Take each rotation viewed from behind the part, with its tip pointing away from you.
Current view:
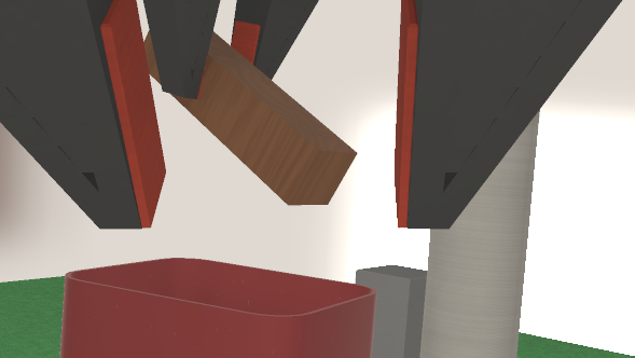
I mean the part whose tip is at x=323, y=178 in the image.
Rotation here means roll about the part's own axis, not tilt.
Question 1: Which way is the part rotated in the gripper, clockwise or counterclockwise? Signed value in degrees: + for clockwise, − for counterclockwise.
-1
